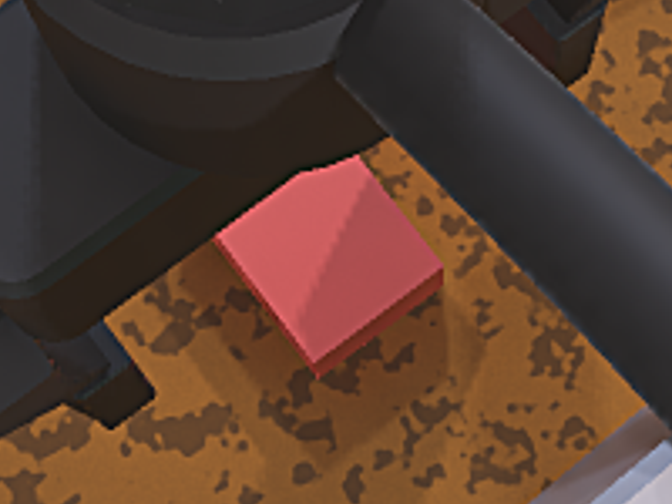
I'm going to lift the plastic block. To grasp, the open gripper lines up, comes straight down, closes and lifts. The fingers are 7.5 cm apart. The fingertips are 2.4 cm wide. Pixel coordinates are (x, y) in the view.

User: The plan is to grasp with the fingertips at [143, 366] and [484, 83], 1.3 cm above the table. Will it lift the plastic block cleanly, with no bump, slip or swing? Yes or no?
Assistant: Yes
